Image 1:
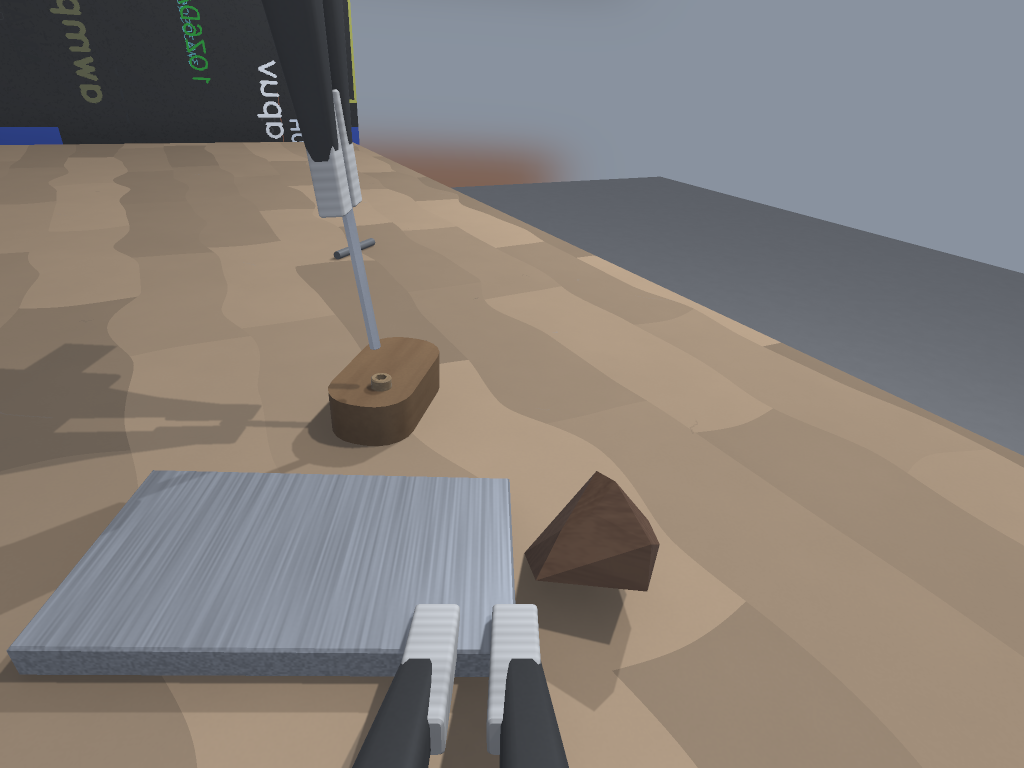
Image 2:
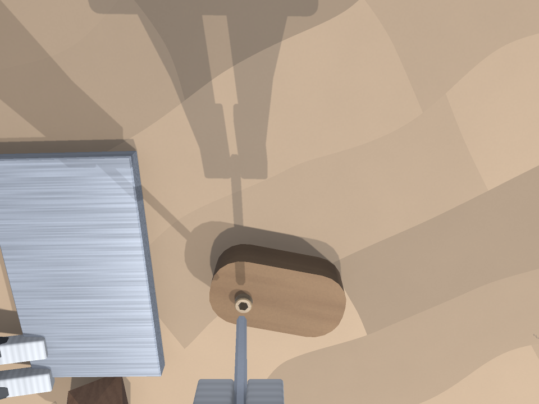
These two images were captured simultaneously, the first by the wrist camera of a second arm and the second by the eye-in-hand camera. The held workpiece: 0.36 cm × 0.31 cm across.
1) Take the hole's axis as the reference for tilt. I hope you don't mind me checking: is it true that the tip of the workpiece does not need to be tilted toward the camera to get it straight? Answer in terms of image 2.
No
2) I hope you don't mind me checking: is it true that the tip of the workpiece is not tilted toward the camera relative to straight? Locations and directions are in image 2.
Yes
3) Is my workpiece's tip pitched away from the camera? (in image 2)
Yes.
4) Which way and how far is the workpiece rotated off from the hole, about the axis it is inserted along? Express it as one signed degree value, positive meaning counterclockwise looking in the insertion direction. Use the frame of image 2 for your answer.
+11°
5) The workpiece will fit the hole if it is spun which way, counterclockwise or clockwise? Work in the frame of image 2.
clockwise
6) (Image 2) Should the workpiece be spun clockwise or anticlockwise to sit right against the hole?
clockwise
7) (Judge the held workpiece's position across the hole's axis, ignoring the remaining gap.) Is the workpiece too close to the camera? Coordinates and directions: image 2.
Yes.
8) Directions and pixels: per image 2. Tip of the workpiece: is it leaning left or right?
Left.
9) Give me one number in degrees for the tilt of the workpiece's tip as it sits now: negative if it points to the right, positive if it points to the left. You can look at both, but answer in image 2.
+3°
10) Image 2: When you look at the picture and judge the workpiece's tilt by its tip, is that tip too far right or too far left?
The tip is too far left.
